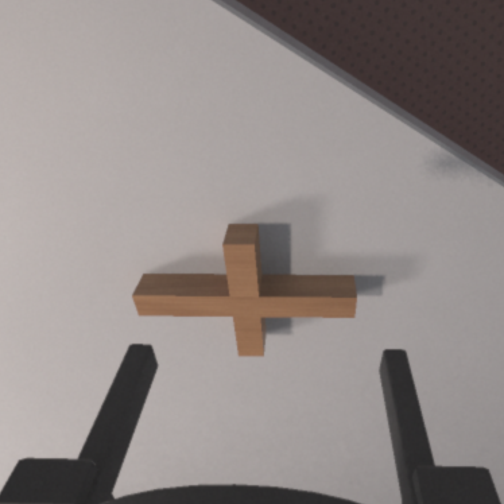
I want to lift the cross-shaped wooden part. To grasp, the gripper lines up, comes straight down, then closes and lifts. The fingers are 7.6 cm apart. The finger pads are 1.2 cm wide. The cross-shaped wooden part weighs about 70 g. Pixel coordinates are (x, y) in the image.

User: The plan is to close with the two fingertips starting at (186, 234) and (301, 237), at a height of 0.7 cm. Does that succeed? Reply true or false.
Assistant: true
